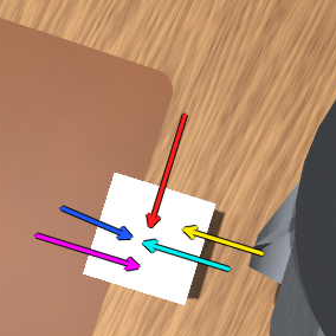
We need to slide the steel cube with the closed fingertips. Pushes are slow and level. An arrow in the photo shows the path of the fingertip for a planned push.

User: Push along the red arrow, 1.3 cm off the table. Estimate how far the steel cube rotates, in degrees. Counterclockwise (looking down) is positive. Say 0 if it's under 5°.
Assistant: 0
